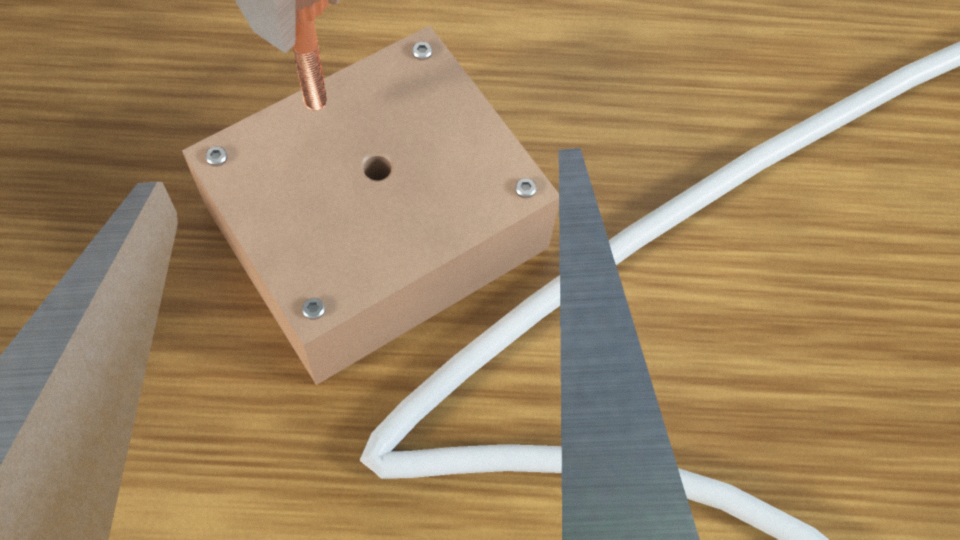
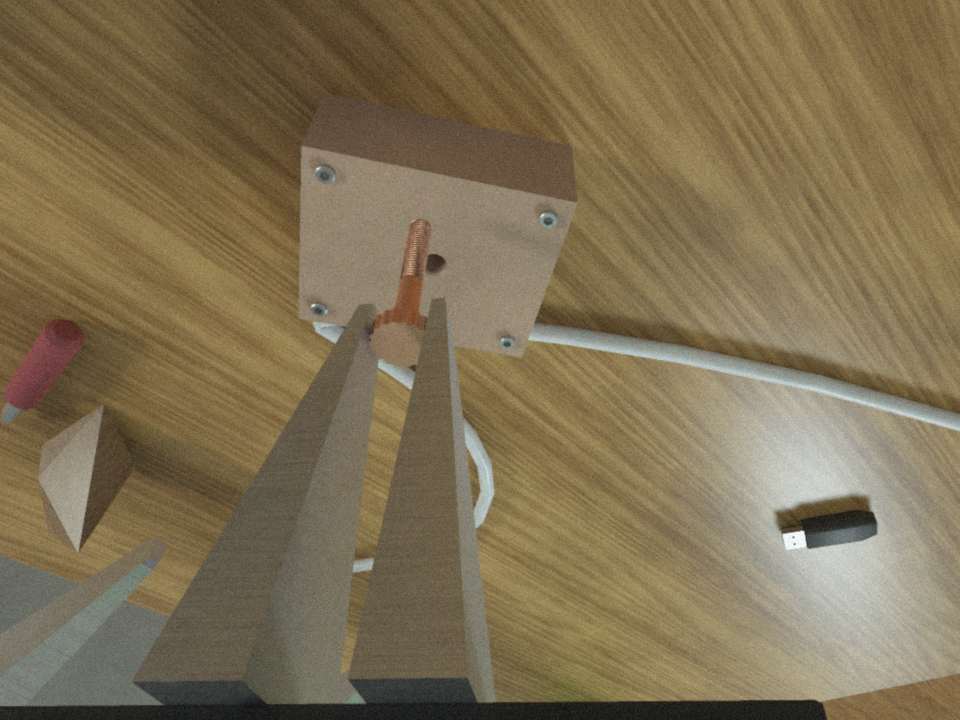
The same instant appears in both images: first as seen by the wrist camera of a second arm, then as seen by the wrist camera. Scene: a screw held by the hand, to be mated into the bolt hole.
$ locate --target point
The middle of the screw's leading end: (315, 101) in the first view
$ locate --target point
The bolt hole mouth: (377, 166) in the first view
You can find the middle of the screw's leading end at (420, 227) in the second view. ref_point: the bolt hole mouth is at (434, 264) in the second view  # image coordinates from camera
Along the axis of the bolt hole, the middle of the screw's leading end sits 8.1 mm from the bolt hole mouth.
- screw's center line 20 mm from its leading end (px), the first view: (305, 44)
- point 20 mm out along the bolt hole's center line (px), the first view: (372, 116)
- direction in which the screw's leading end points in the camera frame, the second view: [0.03, -0.73, 0.69]
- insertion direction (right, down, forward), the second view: [0.03, -0.73, 0.69]
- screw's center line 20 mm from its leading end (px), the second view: (411, 283)
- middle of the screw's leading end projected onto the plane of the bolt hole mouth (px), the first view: (319, 121)
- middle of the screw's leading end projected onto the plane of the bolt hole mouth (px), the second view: (424, 206)
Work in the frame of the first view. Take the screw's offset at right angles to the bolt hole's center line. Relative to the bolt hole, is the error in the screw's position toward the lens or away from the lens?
Away from the lens
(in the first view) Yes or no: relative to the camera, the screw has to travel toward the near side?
Yes
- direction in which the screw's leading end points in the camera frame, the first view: [-0.04, 0.41, 0.91]
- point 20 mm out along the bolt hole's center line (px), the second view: (426, 318)
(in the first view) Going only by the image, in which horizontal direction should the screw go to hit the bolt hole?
Rightward
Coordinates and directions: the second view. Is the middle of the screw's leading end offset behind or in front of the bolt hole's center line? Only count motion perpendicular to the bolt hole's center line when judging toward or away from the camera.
in front
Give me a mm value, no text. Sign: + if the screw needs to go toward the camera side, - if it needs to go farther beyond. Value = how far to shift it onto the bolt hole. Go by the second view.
-16.5
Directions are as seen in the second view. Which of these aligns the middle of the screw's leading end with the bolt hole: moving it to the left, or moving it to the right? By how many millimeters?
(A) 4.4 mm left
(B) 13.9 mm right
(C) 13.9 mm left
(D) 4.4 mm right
D
